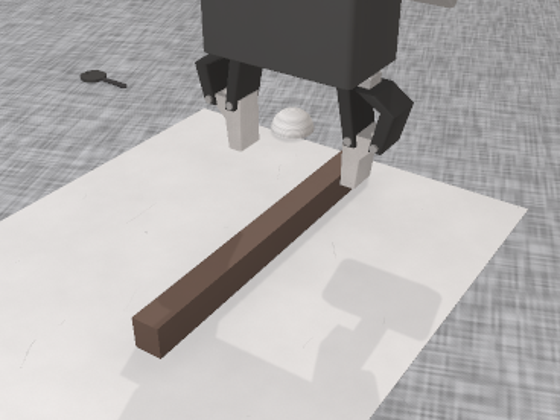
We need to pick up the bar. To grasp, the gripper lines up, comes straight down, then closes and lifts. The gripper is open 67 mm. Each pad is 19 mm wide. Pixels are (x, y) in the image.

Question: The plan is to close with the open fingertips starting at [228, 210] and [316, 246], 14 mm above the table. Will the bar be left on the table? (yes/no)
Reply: no
